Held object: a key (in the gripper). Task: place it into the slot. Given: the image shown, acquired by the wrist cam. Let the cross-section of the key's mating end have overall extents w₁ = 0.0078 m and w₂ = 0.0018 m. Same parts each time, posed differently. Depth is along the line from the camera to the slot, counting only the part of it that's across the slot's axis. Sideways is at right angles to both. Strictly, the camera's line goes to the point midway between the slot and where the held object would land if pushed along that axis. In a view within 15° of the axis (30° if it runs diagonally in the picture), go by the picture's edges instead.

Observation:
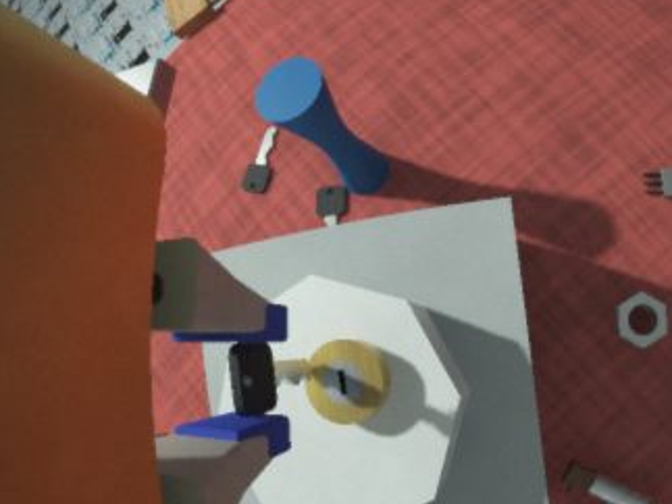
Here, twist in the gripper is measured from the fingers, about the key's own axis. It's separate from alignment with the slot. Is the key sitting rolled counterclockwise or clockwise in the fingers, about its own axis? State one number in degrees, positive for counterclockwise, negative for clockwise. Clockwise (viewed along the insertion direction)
6.3
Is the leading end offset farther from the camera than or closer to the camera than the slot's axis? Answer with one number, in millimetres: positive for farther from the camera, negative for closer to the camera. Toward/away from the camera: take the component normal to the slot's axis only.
10.5
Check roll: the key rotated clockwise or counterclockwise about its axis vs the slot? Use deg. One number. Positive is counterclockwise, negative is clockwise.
-1.1

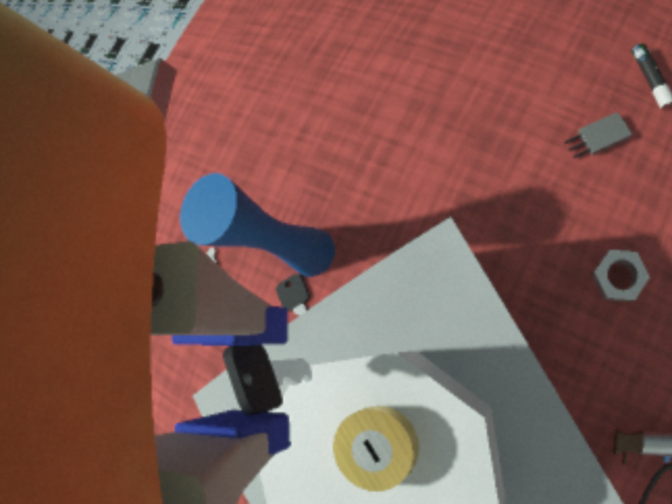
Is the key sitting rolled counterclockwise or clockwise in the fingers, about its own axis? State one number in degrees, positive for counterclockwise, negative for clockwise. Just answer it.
21.8
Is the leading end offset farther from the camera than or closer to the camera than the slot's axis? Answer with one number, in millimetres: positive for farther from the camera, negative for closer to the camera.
9.7
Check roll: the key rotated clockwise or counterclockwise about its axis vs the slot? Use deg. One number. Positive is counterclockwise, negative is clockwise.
-9.6

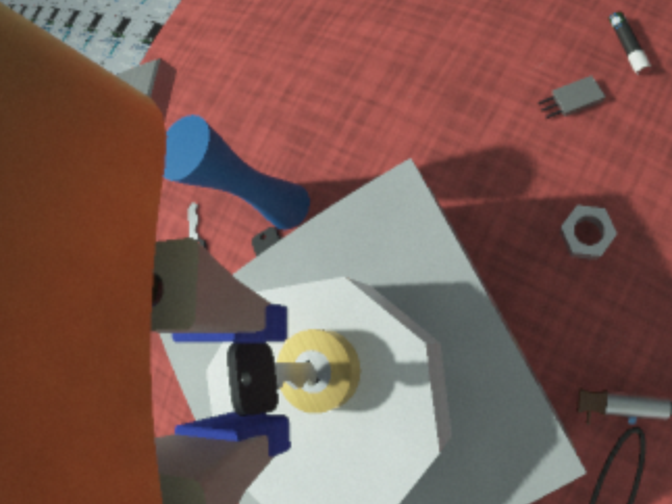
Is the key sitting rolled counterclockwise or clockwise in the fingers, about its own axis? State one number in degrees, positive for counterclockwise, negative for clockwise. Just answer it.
7.8
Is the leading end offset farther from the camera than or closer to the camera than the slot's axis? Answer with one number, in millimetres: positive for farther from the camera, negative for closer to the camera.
-1.2
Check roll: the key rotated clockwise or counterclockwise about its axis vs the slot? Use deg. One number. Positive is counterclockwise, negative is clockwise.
-21.8
